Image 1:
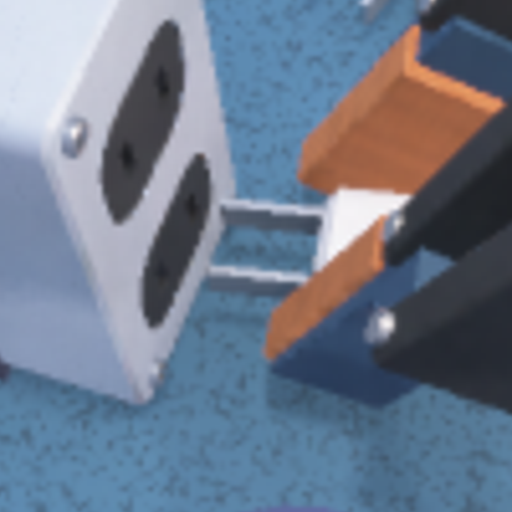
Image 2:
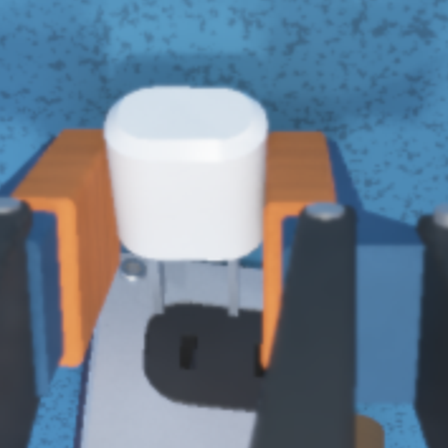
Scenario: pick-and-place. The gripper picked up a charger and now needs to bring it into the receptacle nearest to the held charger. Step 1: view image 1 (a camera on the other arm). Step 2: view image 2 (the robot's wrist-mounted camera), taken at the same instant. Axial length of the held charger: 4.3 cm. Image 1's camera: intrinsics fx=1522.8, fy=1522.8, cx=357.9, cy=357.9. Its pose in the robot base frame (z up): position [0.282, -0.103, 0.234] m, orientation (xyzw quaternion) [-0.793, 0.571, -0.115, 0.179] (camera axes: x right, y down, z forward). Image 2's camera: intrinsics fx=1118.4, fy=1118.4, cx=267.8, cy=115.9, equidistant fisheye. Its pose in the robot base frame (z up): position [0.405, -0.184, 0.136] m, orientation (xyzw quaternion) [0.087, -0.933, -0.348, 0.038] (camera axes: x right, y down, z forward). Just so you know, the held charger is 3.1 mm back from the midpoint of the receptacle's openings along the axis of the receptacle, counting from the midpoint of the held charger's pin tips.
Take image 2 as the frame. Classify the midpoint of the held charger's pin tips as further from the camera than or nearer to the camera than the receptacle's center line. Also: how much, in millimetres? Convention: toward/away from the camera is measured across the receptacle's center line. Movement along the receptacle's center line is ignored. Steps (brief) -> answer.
Image 2: leading end at [197, 301], receptacle at [225, 355]
Image 1: leading end at [214, 244], receptacle at [177, 242]
Let g be the gap along the axis, d the offset away from image 2's camera, and s the offset to the right in image 2
s ≈ -6.9 mm
In image 2 it looks 7.5 mm out along the axis: 0.61 g + 0.79 d + 0.02 s = 7.5
In image 1 it looks 5.8 mm out along the axis: 0.96 g + 0.23 d - 0.16 s = 5.8
Solving: g = 3.2 mm, d = 7.2 mm
So: 7.2 mm further

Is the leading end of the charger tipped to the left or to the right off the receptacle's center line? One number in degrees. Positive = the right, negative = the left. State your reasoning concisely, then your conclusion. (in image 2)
Leading end at [197, 301]
30 mm back along its center line: [188, 177]
If it were straight, that would be at [225, 178]
The difference has a component of 35.8 px to the left
At about 6.58 px/mm, that's 35.8 / 6.58 = 5.4 mm
Its tail end leans asin(5.4 / 30) = 10° that way, so its leading end points to the right
So: 10

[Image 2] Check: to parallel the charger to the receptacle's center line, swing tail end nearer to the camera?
No

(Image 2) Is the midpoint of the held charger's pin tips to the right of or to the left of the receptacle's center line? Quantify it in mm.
6.9 mm left
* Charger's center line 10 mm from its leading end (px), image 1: [273, 250]
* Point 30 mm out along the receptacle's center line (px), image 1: [356, 295]
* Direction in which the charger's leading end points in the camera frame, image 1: [-0.99, -0.11, 0.09]
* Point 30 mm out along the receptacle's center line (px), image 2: [258, 236]
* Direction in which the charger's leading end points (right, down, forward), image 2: [0.00, 0.75, 0.66]
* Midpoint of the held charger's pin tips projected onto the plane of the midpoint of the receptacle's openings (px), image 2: [194, 313]
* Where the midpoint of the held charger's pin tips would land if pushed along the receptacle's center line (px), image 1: [196, 239]
